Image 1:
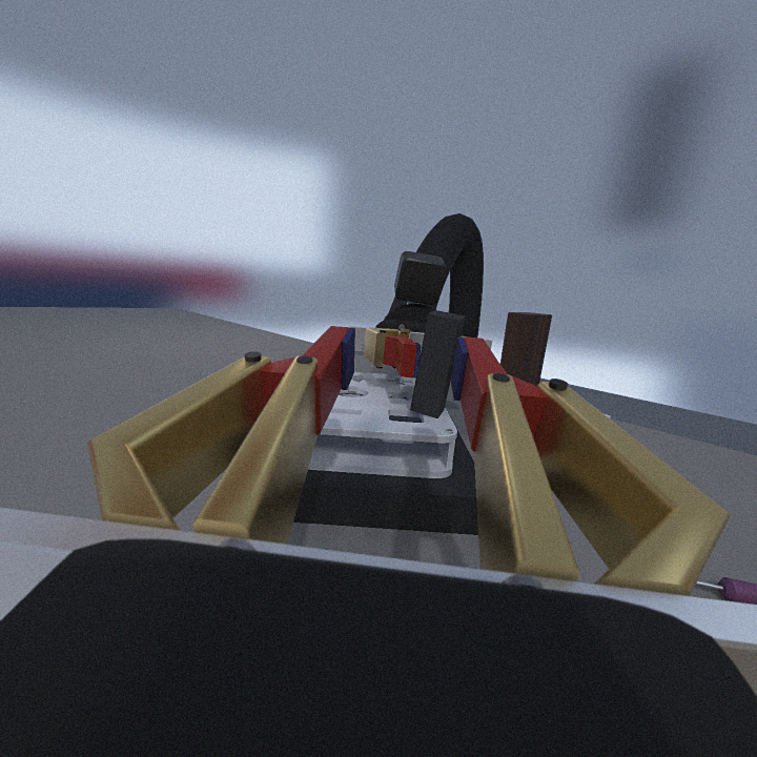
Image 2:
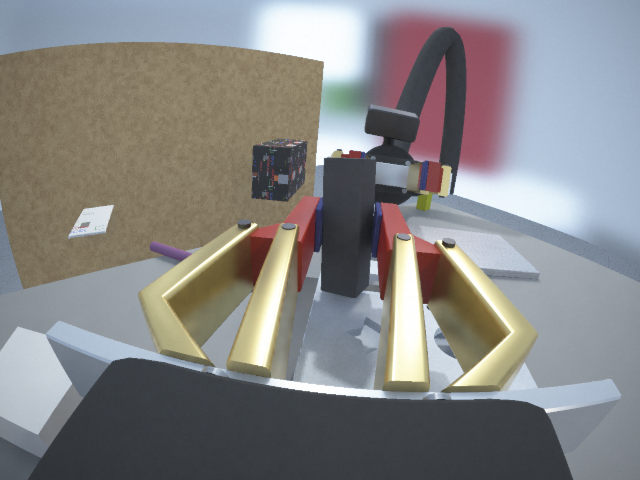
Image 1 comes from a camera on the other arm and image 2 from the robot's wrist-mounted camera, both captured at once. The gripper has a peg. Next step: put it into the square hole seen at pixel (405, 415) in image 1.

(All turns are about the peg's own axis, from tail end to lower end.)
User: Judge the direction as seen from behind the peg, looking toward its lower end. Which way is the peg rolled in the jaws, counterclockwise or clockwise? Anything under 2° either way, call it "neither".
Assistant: Clockwise

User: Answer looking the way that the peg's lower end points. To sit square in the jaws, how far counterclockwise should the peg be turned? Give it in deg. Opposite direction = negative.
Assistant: 22

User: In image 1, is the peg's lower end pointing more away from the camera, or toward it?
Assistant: Away

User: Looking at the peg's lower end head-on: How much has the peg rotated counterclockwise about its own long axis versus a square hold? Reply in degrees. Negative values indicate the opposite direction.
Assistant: 22
